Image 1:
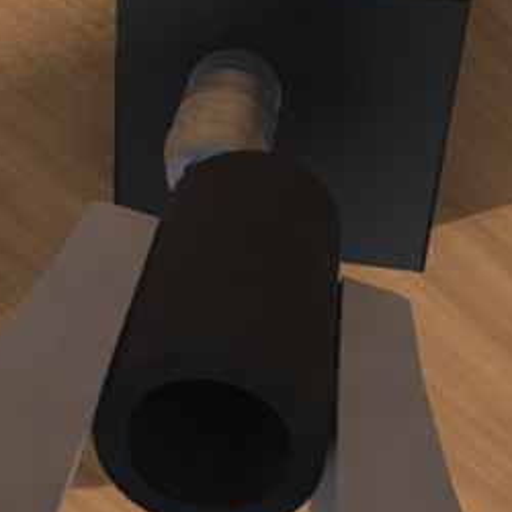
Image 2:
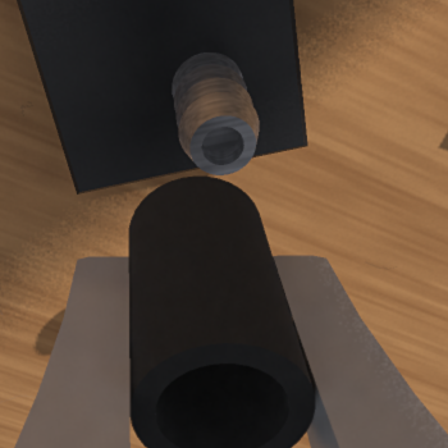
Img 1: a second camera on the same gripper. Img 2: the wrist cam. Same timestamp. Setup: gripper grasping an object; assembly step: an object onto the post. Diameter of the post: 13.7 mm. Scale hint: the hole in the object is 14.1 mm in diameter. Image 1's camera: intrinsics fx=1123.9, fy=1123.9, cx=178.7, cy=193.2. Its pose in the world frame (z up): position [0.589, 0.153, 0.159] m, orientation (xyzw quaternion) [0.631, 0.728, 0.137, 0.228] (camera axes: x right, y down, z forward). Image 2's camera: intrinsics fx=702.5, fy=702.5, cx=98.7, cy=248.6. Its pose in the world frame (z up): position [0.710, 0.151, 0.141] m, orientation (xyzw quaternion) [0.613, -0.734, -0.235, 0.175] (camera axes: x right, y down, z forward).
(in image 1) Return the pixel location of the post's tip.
(209, 179)
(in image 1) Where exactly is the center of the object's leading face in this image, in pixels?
(251, 228)
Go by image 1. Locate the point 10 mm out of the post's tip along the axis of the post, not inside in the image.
(197, 220)
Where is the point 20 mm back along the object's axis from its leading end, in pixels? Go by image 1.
(229, 337)
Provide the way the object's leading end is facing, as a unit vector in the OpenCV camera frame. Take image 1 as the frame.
[0.16, -0.49, 0.86]
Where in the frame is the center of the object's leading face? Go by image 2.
(194, 233)
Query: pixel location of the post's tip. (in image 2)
(222, 146)
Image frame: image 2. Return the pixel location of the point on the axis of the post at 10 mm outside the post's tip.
(230, 175)
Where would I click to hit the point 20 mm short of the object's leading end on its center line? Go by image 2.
(207, 321)
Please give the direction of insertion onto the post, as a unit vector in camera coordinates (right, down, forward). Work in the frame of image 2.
[0.03, -0.56, 0.83]
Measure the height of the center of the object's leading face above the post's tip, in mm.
17.3
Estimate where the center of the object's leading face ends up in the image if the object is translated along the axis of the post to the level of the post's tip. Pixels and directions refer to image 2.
(186, 177)
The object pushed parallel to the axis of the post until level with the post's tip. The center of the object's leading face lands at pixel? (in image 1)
(266, 155)
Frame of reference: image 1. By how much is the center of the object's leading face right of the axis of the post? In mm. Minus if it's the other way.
6.1
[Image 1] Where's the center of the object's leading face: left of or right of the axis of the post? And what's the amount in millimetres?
6.1 mm right
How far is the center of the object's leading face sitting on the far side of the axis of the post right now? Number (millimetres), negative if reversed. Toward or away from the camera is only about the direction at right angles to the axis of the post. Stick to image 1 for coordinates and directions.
-5.3
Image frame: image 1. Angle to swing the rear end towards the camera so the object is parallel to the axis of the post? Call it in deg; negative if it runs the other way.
0
